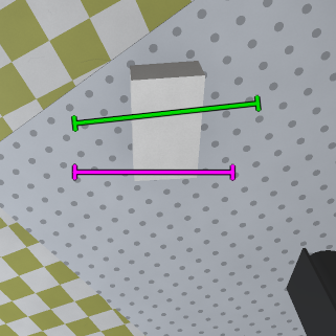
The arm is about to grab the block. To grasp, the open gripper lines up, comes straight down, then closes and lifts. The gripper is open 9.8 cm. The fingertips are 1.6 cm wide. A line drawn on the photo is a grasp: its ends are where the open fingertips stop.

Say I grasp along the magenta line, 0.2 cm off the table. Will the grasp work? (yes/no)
no
